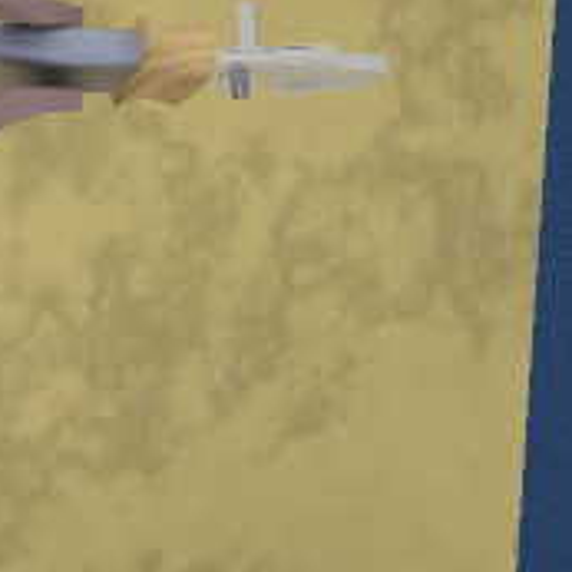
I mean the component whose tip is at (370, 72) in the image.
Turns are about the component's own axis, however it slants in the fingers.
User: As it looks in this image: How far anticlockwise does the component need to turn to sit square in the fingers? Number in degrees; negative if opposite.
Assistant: -15
